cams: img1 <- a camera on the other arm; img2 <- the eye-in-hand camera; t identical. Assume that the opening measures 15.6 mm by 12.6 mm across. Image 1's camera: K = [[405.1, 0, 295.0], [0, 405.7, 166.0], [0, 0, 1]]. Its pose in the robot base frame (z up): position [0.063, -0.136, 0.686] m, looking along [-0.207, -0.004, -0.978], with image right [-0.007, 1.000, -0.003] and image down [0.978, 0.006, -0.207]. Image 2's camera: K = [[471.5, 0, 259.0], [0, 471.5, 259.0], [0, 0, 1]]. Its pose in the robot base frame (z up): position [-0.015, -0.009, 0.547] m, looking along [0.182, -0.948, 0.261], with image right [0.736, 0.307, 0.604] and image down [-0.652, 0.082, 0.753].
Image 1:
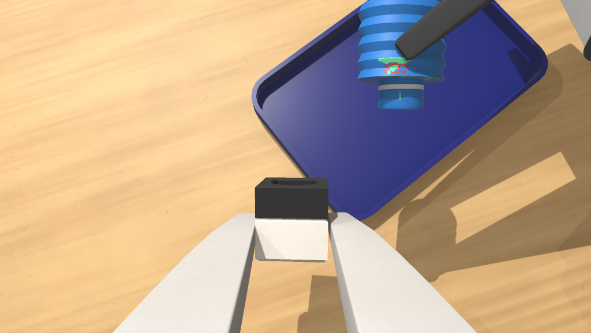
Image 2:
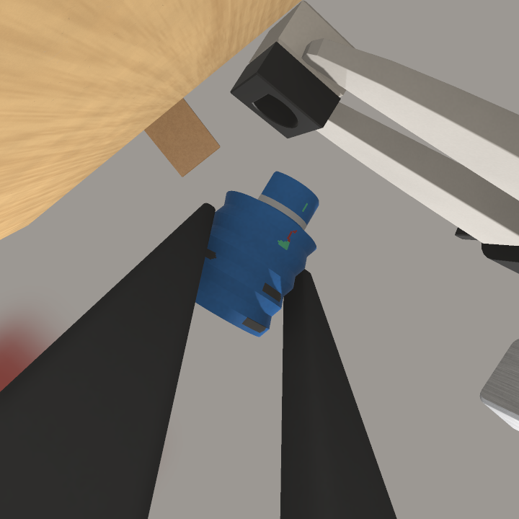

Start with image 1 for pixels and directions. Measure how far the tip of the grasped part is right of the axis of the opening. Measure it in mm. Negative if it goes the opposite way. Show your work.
Tip at (400, 109), opening at (293, 181)
Gap along the axis ≈ 24.0 mm
Pushed straight in, it lands at (397, 185)
Its miss has a component of 103.9 px right
Scale that way ≈ 3.08 px/mm
Offset = 103.9 / 3.08 = 33.7 mm
=> 33.7
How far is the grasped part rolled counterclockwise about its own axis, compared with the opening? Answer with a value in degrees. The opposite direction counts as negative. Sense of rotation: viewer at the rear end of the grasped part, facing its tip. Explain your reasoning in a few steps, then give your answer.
Across its tip, its midline runs from (383, 108) to (416, 109)
Matched to the opening, that would run from (379, 109) to (421, 109)
So it's rolled about 30° counterclockwise
=> 30
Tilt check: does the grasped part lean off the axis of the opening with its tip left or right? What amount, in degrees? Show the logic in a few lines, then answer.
Tip at (400, 109)
30 mm back along its center line: (403, 9)
If it were straight, that would be at (403, 9)
The difference has a component of 0.0 px right
At about 3.36 px/mm, that's 0.0 / 3.36 = 0.0 mm
Its rear end leans asin(0.0 / 30) = 0° that way
=> 0 degrees
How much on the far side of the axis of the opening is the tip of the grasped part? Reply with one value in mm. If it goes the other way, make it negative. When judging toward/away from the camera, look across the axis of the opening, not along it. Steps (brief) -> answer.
Image 1: tip at (400, 109), opening at (293, 181)
Image 2: tip at (292, 187), opening at (273, 110)
Let g be the gap along the axis, d the offset away from image 1's camera, and s the offset to the right in image 1
s ≈ 33.7 mm
In image 1 it looks 22.8 mm out along the axis: 0.99 g + 0.13 d - 0.02 s = 22.8
In image 2 it looks 12.1 mm across the axis (right is positive): -0.96 d + 0.28 s = 12.1
Solving: g = 24.1 mm, d = -2.8 mm
=> -2.8
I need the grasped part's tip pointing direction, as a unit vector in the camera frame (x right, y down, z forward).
[0.00, 0.99, 0.11]
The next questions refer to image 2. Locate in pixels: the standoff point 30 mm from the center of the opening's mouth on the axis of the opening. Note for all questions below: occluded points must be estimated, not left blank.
(217, 199)
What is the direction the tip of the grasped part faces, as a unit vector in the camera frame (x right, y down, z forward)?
[0.51, -0.86, 0.09]
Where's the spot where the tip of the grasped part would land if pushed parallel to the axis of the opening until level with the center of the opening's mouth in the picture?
(348, 95)
